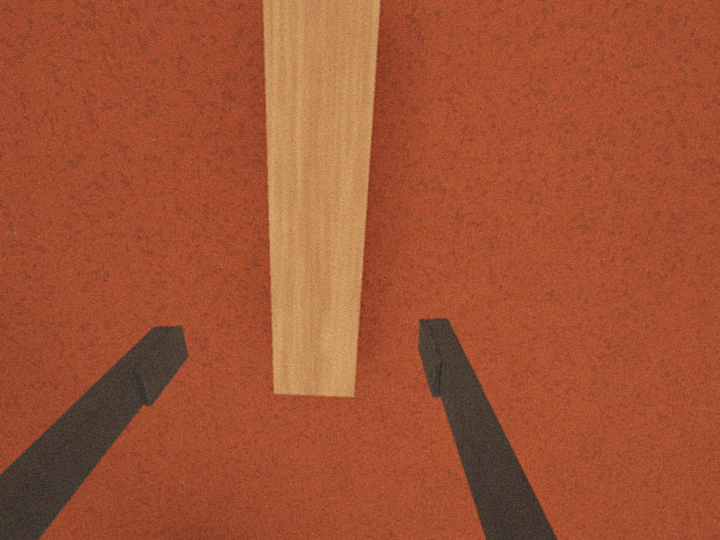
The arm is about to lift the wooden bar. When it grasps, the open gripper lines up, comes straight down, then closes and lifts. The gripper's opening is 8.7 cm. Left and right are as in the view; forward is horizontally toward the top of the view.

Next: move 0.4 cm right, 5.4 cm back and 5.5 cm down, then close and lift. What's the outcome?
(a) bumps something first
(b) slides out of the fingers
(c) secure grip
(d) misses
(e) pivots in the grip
c
